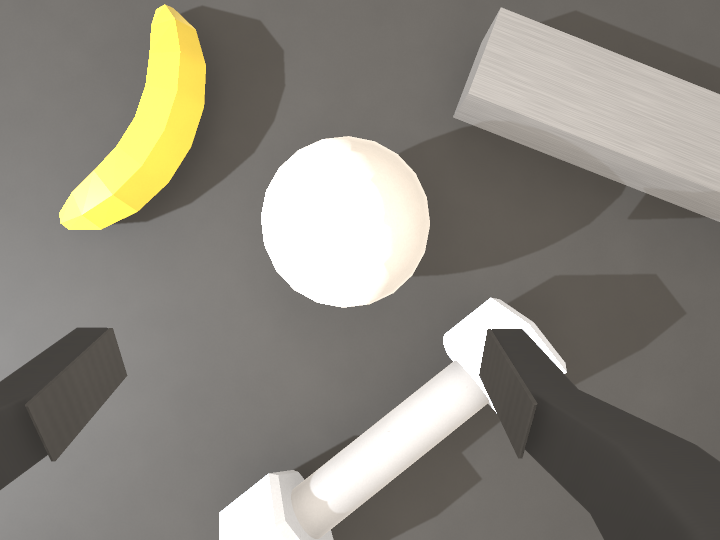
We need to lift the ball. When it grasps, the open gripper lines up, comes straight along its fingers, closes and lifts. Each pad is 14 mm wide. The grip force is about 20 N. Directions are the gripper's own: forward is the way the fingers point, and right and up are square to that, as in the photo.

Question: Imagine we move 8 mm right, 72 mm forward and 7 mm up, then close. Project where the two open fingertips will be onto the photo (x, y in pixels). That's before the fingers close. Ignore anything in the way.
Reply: (235, 231) and (447, 233)

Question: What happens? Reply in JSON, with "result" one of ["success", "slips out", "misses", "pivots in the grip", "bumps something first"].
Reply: {"result": "success"}

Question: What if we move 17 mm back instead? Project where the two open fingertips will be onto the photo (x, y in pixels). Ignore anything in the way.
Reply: (69, 406) and (510, 404)

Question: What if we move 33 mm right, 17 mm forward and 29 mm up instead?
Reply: (263, 217) and (604, 220)
